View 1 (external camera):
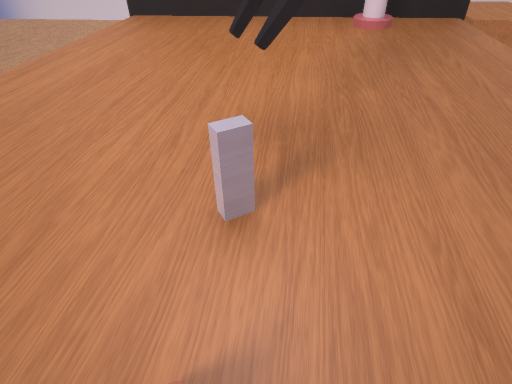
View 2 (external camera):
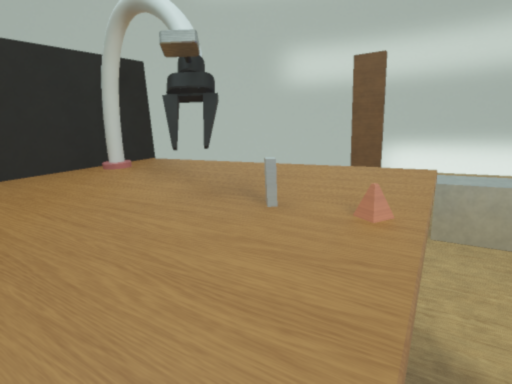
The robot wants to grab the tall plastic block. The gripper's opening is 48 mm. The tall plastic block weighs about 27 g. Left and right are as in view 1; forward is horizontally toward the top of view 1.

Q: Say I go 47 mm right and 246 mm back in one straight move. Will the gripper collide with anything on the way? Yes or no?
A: No
